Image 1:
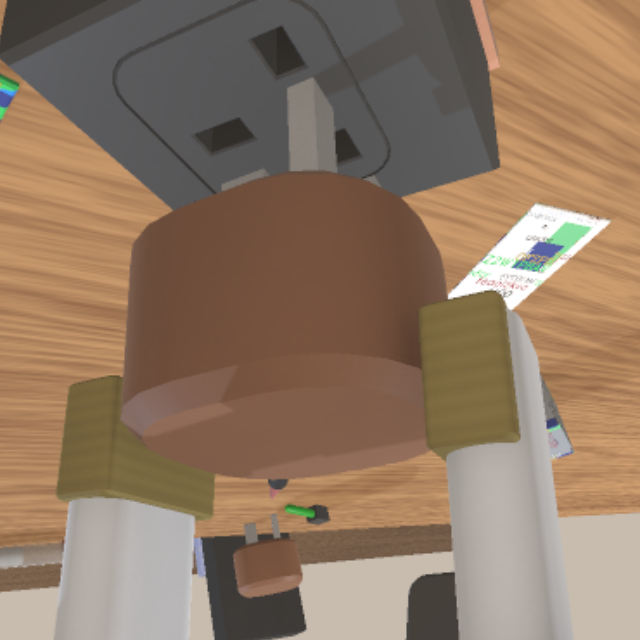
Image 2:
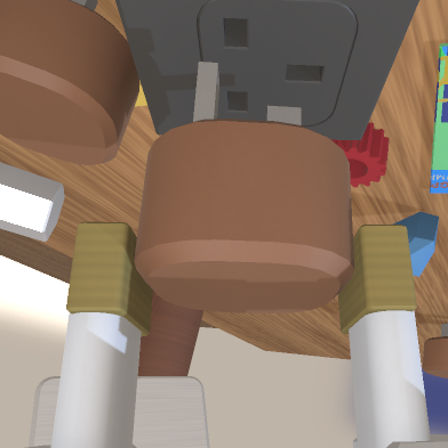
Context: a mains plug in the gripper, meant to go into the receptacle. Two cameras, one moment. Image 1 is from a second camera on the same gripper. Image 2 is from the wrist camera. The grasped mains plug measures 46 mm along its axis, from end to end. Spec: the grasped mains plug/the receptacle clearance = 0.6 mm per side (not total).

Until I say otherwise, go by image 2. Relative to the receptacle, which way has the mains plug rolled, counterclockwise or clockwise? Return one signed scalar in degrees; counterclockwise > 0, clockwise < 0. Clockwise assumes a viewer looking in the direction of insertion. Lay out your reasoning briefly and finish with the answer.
Across its tip, its midline runs from (205, 105) to (300, 111)
Matched to the receptacle, that would run from (205, 105) to (300, 111)
So it's rolled about 0°
=> 0

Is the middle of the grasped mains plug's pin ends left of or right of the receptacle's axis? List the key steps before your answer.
Tip at (252, 108), receptacle at (274, 73)
Gap along the axis ≈ 10.8 mm
Pushed straight in, it lands at (252, 73)
Its miss has a component of 21.7 px left
Scale that way ≈ 3.99 px/mm
Offset = 21.7 / 3.99 = 5.4 mm
=> left

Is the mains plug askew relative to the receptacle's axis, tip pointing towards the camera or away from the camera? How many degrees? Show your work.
Tip at (252, 108)
30 mm back along its center line: (248, 220)
If it were straight, that would be at (253, 221)
The difference has a component of 0.1 px towards the camera
At about 1.98 px/mm, that's 0.1 / 1.98 = 0.1 mm
Its tail end leans asin(0.1 / 30) = 0° that way
=> 0 degrees

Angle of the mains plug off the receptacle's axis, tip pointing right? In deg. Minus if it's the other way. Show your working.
Tip at (252, 108)
30 mm back along its center line: (248, 220)
If it were straight, that would be at (253, 221)
The difference has a component of 5.0 px left
At about 4.55 px/mm, that's 5.0 / 4.55 = 1.1 mm
Its tail end leans asin(1.1 / 30) = 2° that way, so its tip points right
=> 2
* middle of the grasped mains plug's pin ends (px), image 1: (289, 166)
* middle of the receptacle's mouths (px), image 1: (261, 123)
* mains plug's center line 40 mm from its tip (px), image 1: (297, 399)
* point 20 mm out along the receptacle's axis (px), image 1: (259, 224)
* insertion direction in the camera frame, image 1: [-0.02, -0.95, 0.32]
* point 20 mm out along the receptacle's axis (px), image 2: (276, 140)
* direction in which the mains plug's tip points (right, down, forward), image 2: [0.01, -0.95, 0.32]
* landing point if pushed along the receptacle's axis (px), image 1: (289, 112)

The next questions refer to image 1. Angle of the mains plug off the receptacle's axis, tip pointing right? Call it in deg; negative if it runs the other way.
-2

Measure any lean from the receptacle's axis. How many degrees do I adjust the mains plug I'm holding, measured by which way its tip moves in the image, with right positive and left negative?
2°
